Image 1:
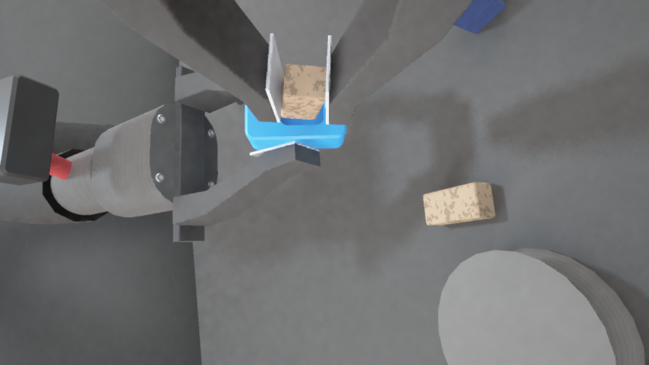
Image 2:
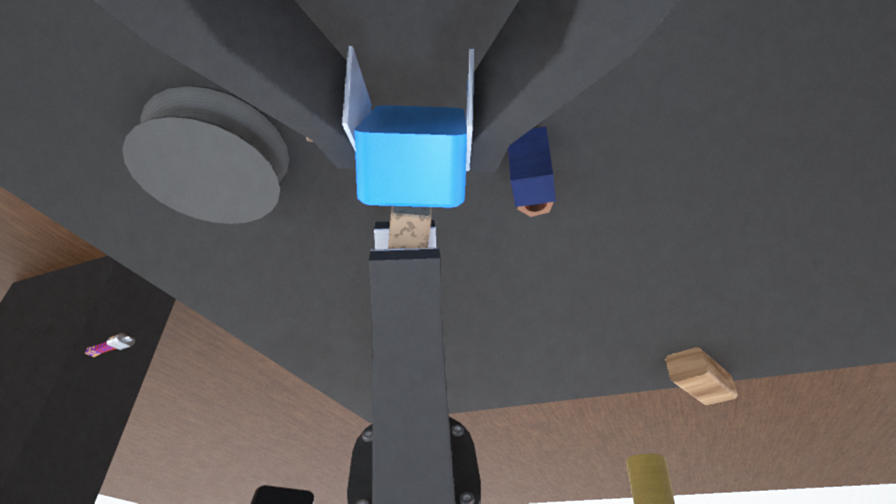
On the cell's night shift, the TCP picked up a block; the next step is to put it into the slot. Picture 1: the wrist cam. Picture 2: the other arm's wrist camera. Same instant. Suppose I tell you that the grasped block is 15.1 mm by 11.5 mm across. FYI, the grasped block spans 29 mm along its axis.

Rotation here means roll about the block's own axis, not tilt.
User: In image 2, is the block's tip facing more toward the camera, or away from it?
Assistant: toward
